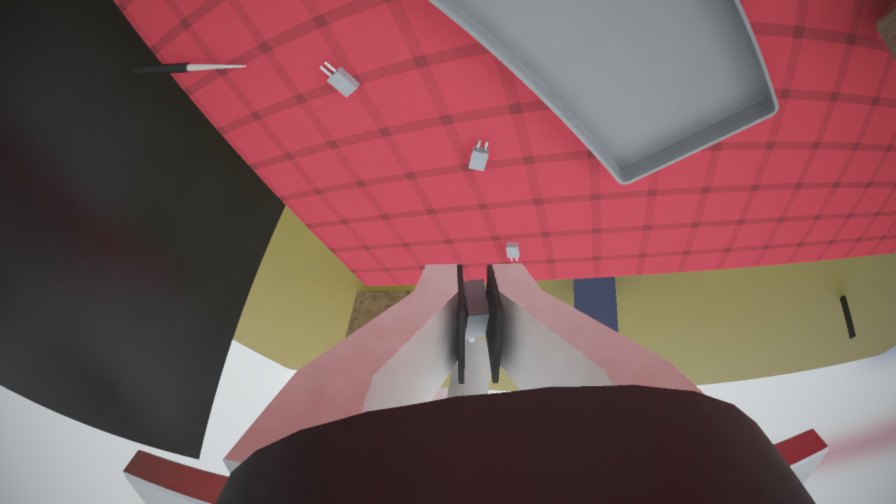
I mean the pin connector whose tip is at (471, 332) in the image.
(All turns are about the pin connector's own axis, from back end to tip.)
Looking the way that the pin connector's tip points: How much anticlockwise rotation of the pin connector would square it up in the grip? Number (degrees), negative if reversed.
-7
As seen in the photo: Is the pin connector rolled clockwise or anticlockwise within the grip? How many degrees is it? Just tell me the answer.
Anticlockwise, 7 deg
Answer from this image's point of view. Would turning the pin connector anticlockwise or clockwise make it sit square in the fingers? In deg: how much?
Clockwise, 7 deg
